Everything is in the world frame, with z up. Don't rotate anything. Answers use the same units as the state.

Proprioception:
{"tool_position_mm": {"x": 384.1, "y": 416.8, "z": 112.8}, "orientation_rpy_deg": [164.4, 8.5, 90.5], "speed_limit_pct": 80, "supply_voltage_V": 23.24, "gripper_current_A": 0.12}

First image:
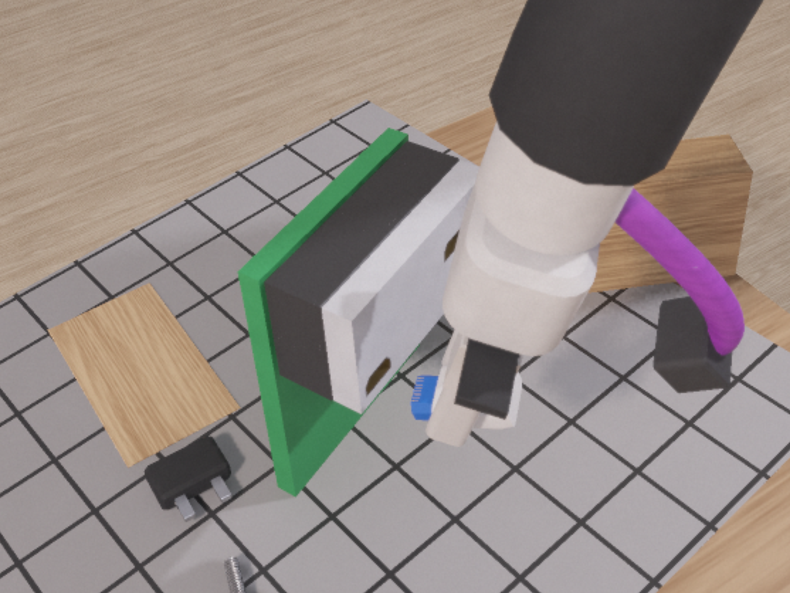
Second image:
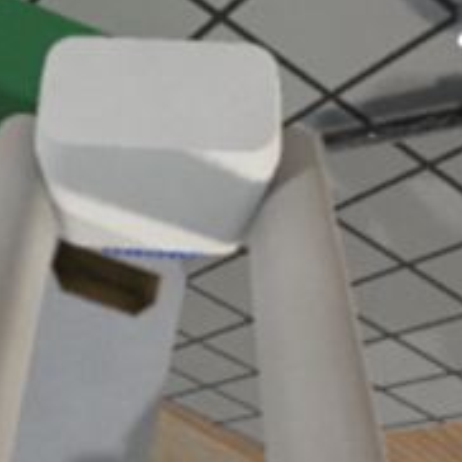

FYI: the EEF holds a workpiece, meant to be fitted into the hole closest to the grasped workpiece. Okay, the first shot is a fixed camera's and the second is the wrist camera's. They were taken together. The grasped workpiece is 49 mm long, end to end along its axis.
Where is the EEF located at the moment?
{"x": 384.1, "y": 416.8, "z": 112.8}
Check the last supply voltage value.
23.24 V
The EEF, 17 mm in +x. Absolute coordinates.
{"x": 401.1, "y": 416.8, "z": 112.8}
